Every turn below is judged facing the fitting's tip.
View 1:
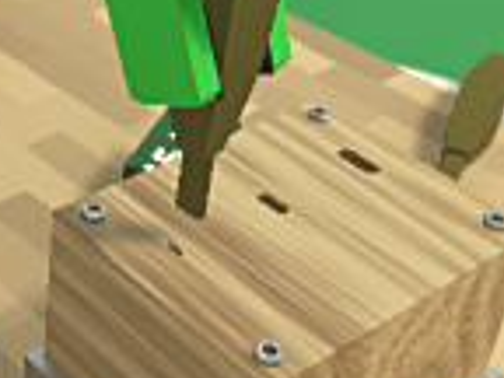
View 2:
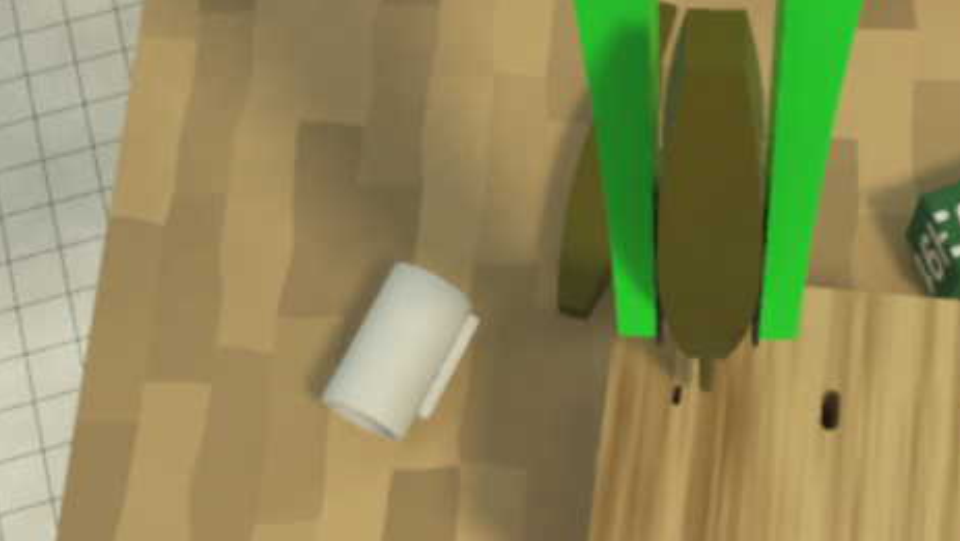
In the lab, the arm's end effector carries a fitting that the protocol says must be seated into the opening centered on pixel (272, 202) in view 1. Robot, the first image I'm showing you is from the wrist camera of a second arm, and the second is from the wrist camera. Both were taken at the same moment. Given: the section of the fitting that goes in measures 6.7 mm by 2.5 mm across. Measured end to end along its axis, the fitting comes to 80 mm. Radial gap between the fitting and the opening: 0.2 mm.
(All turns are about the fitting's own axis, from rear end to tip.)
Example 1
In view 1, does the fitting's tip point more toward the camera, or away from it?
away

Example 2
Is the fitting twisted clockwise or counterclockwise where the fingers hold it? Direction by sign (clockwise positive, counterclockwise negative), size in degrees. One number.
0
